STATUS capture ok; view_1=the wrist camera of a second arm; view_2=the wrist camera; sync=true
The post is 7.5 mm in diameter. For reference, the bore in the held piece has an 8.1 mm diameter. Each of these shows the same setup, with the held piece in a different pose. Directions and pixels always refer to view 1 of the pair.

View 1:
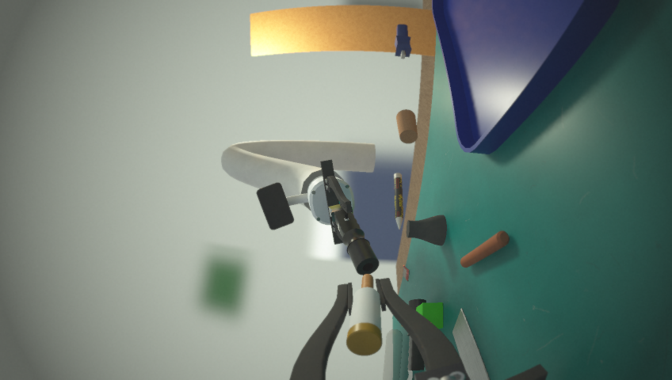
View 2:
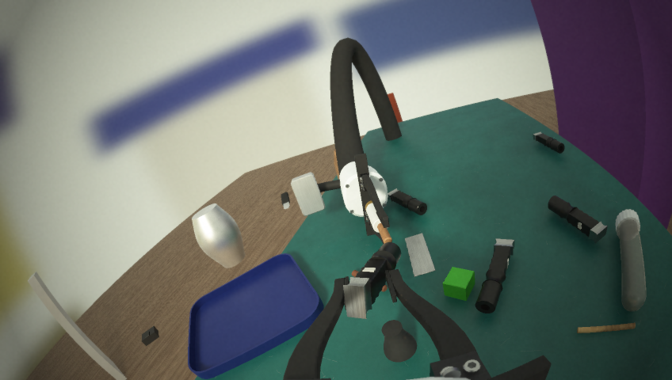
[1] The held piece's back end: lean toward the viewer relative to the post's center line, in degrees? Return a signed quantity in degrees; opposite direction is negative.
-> 24

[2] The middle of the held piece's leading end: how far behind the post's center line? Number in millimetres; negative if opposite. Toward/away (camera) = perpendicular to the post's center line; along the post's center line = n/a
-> -2.0

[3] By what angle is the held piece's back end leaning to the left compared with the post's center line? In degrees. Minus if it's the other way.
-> 21

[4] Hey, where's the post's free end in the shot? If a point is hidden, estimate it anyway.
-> (367, 278)

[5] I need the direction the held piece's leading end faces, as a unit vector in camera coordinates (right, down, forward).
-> [0.25, 0.47, -0.85]

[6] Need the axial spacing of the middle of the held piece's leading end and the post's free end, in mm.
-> 14.9 mm

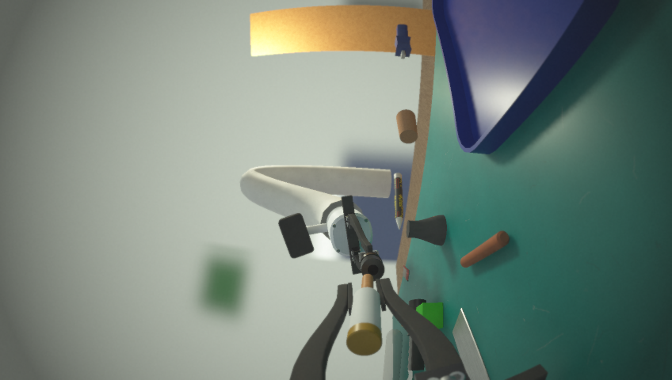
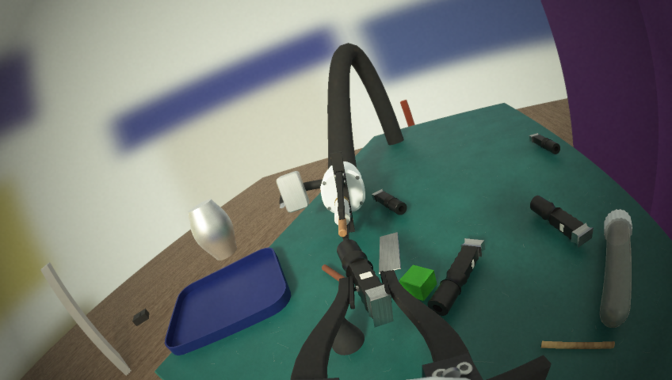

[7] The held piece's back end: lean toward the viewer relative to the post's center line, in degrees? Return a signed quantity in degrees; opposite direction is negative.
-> -13

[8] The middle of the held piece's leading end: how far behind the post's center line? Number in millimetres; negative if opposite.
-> 2.6

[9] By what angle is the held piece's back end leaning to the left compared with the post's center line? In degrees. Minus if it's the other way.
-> 3

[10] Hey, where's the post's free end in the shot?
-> (367, 278)

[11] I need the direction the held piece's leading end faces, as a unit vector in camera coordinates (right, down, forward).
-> [-0.08, -0.14, -0.99]

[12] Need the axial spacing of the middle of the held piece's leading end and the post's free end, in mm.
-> 20.3 mm

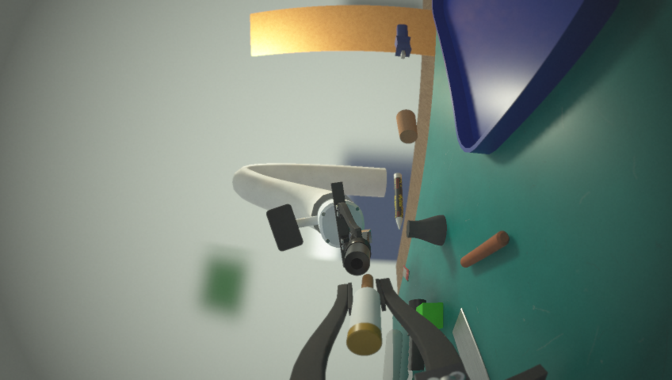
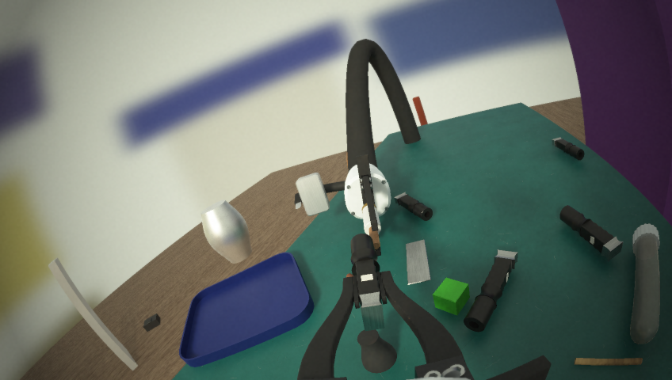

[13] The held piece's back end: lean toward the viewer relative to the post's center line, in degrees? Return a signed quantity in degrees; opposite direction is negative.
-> -2

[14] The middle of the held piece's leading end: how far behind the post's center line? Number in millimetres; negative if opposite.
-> -9.1

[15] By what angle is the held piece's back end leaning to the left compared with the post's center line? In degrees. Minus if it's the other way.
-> 0

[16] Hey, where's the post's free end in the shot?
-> (367, 278)

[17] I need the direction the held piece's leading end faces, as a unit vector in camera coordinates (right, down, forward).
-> [-0.12, 0.05, -0.99]

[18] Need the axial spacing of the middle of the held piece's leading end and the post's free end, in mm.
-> 2.1 mm

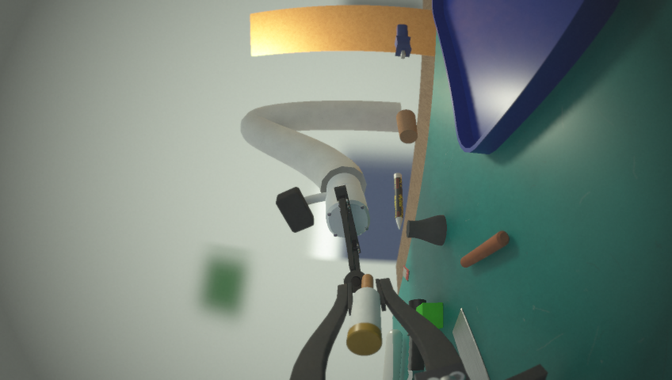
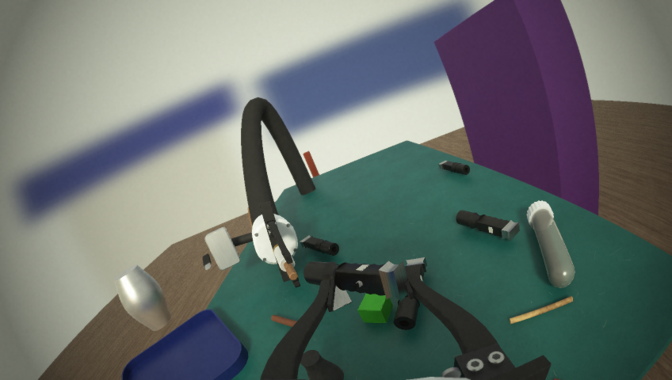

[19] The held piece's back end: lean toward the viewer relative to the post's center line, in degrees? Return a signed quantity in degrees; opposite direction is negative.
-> -28

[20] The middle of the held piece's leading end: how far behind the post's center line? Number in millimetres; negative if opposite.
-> 14.5

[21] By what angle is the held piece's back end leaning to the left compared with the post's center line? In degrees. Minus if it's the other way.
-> 3

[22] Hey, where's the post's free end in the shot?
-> (367, 278)

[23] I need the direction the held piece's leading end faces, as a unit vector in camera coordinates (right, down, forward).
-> [-0.03, -0.38, -0.93]

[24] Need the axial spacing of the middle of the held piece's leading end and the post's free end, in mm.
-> 23.7 mm

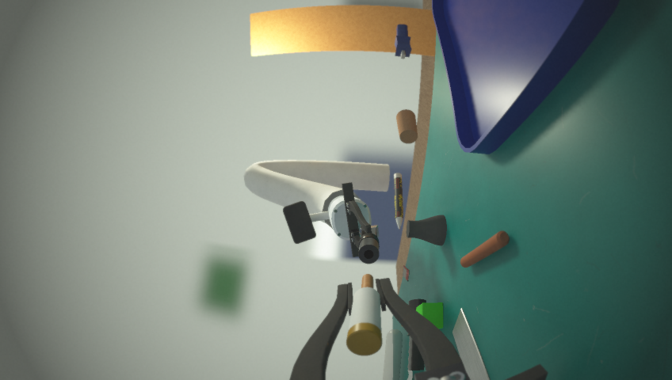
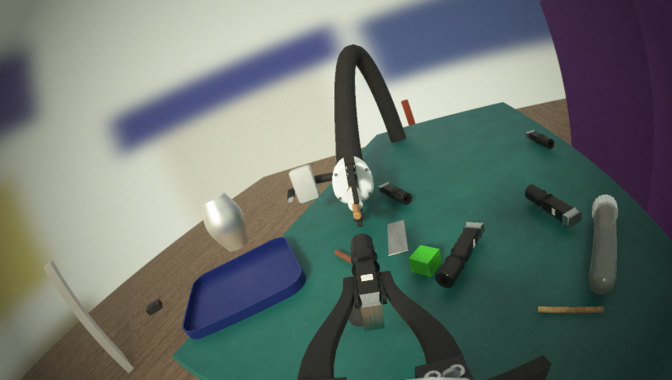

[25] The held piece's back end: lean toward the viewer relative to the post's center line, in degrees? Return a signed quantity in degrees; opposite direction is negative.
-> 0

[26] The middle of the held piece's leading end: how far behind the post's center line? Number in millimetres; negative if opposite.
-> 0.0

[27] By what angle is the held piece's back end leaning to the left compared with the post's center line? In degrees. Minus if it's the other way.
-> 0

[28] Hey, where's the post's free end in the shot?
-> (367, 278)

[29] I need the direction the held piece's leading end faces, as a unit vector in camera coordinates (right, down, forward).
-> [-0.13, 0.09, -0.99]

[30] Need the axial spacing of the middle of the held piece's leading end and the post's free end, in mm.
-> 47.3 mm

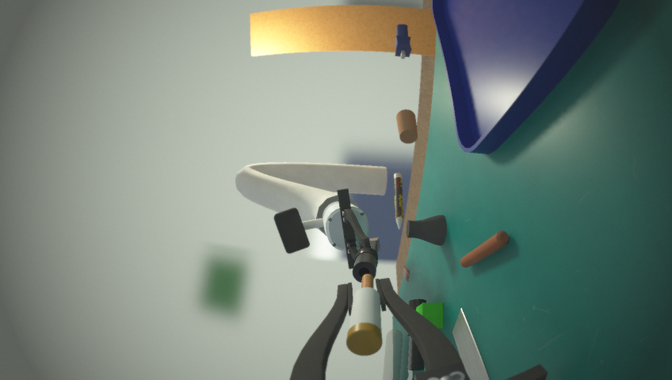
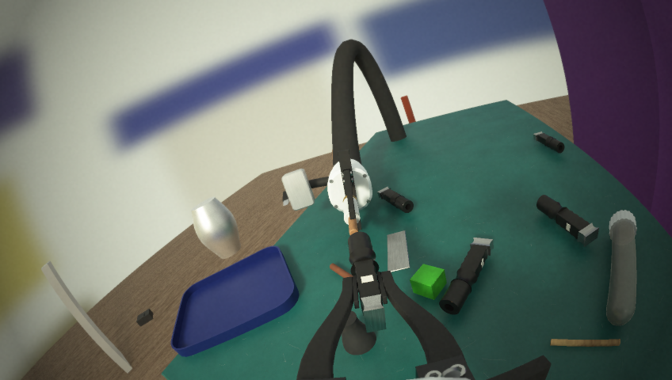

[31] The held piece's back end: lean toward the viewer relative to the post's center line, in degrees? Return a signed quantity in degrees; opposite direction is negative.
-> -2

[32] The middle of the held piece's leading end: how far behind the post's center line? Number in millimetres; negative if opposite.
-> 4.1

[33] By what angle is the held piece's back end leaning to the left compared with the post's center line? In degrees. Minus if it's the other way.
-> -3

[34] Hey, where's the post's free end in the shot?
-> (367, 278)

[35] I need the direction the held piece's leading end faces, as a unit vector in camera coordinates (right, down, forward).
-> [-0.17, 0.06, -0.98]

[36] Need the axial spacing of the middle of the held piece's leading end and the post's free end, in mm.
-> 18.4 mm
